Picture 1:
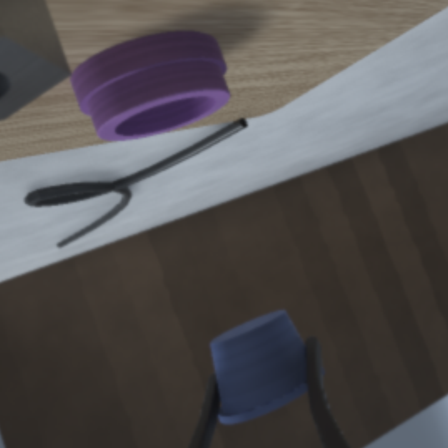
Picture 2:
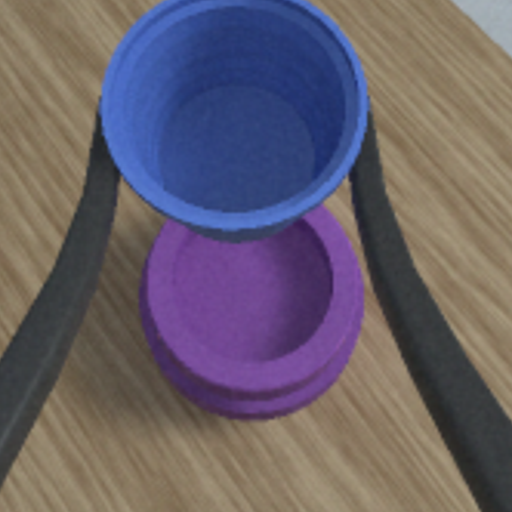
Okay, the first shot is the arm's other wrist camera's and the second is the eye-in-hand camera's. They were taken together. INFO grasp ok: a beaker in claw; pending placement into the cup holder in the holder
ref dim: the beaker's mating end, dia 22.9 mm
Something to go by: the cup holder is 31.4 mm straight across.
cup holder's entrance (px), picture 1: (167, 116)
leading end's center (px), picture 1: (248, 326)
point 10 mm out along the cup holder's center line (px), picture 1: (178, 146)
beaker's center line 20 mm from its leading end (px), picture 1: (272, 392)
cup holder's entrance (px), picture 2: (252, 277)
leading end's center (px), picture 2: (237, 158)
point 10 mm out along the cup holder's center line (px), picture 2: (252, 260)
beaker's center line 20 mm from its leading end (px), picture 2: (234, 98)
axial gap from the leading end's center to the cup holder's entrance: 68.0 mm
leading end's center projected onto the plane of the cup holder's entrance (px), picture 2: (238, 302)
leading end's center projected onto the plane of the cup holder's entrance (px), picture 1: (168, 111)
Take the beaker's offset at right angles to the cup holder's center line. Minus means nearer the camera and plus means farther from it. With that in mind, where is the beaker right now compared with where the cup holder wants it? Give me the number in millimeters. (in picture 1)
-5.3 mm
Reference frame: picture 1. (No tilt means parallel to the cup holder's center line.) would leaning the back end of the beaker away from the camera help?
yes
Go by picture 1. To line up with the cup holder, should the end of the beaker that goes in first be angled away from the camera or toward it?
toward
